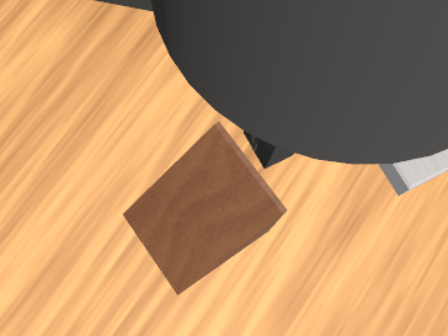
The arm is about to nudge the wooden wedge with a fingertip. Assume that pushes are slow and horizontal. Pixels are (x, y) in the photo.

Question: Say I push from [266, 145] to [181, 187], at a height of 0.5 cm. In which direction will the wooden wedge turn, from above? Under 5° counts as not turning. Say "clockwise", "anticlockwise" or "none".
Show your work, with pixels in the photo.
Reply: In the photo, it goes mostly left.
The center of mass is at [210, 207]. Projected to the push's height, it's at [208, 212].
The push's line passes above the center of mass.
Pushing left, above the center of mass, turns it counterclockwise.
Answer: anticlockwise
